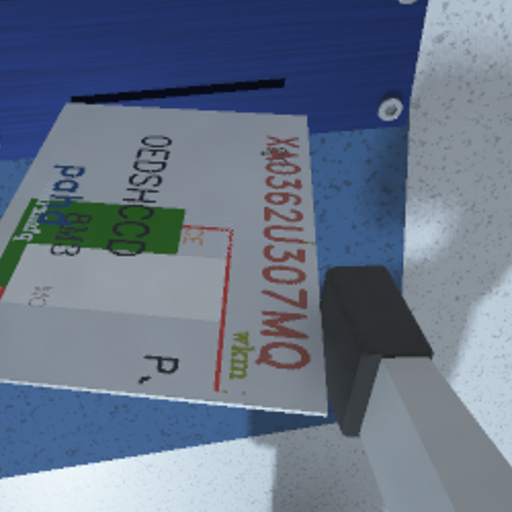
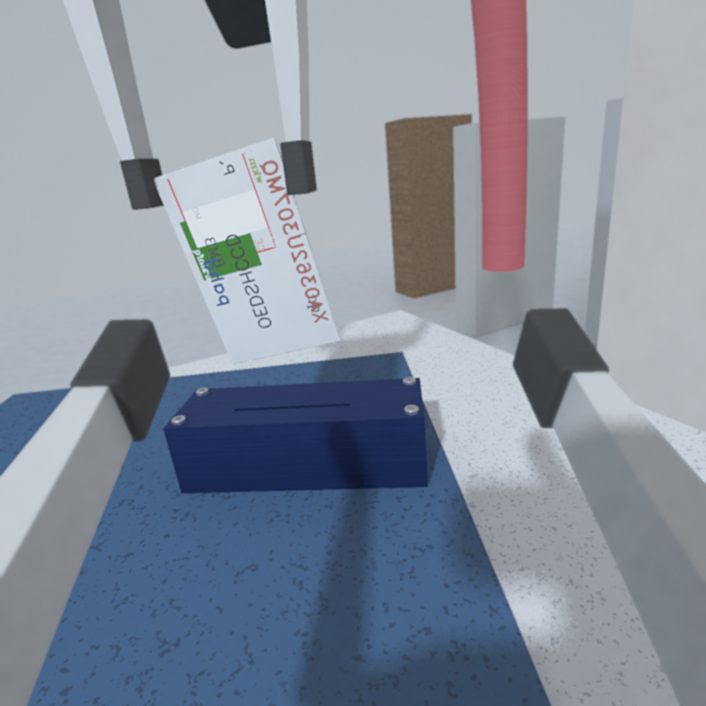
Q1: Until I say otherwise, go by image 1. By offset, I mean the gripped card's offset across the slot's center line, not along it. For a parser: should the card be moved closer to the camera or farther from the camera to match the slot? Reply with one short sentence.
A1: It should be moved farther from the camera.

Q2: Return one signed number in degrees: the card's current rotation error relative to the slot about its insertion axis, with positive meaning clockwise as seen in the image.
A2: 4

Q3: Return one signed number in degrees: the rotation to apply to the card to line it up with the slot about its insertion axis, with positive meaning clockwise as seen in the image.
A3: -4

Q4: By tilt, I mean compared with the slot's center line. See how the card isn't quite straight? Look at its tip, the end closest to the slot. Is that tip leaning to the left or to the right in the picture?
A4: Right

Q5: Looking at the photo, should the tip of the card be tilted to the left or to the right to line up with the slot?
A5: To the left.
